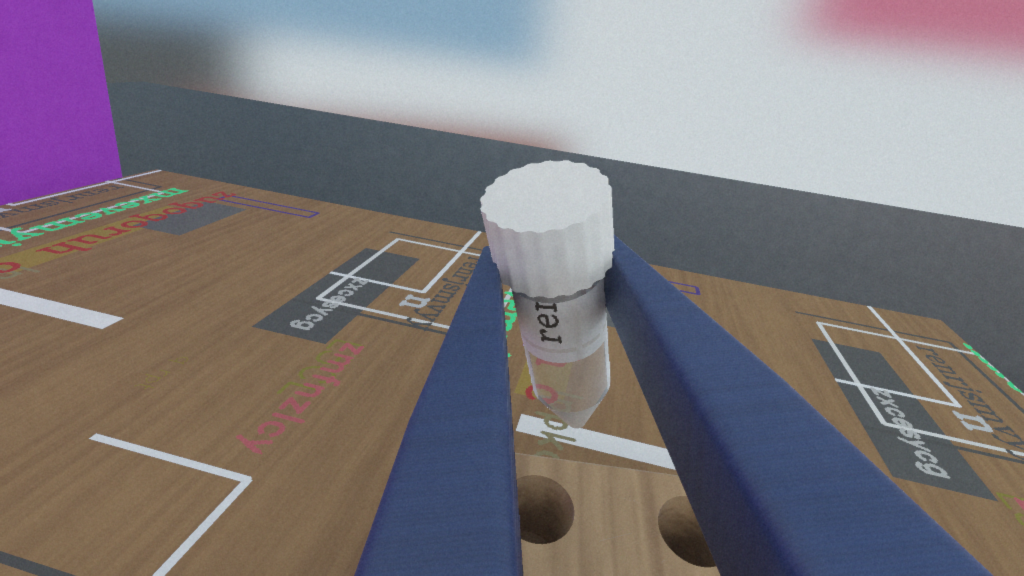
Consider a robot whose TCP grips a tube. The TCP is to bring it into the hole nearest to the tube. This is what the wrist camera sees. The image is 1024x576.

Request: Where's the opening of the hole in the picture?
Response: (537, 507)
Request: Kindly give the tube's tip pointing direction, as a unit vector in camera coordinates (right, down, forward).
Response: [0.16, 0.74, 0.65]
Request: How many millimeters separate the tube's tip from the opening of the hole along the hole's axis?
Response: 25.9 mm
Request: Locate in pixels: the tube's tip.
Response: (576, 420)
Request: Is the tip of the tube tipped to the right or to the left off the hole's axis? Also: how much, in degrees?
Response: 14 degrees right
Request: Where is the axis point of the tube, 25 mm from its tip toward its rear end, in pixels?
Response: (567, 359)
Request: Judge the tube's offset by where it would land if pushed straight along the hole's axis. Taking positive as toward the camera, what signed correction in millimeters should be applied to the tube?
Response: +11.9 mm
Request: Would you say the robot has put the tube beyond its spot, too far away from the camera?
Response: Yes
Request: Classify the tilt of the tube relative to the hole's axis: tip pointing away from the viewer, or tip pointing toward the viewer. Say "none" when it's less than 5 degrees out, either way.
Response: Away
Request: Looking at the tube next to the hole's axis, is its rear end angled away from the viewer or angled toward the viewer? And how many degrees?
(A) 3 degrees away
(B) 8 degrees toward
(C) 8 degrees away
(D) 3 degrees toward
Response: B
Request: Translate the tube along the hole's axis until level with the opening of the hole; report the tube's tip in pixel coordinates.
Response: (561, 477)
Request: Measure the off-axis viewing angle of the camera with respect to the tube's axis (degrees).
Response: 35
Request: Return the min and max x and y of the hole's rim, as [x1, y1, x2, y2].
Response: [500, 475, 574, 544]
